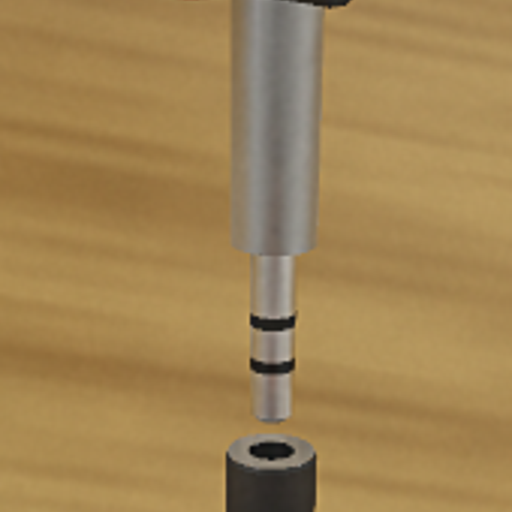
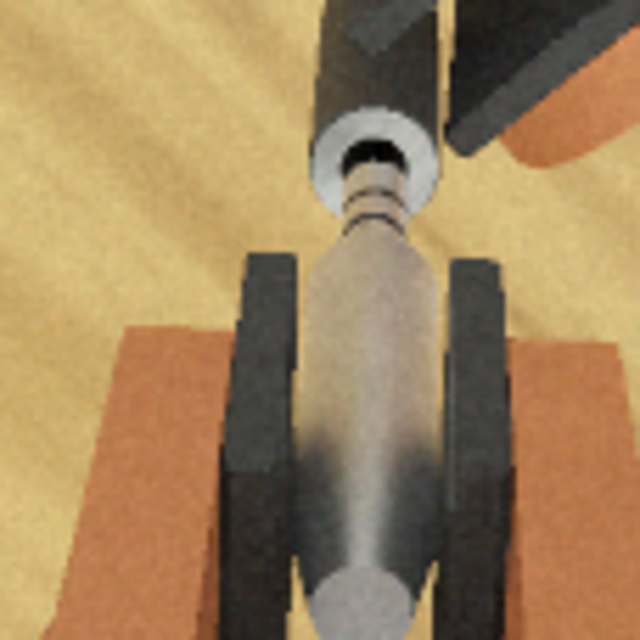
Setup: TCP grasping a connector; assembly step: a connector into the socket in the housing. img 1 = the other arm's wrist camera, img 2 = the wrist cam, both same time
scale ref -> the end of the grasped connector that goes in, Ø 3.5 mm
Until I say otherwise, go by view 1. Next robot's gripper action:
It's lined up and straight, so push it straight in.
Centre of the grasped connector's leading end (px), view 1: (271, 417)
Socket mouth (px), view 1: (271, 451)
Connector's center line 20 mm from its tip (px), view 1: (275, 161)
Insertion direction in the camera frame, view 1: [-0.02, 0.86, 0.51]
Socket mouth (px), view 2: (374, 168)
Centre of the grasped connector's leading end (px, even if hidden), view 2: (375, 187)
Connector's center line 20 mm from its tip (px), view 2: (370, 343)
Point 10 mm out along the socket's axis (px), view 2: (371, 239)
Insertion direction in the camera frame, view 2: [0.04, -0.47, 0.88]
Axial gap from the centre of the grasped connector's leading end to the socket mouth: 3 mm
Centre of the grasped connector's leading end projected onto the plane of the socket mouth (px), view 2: (376, 167)
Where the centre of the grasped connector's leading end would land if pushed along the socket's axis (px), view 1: (270, 451)

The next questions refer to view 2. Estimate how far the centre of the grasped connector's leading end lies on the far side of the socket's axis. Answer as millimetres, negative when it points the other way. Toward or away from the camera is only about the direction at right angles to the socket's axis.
0
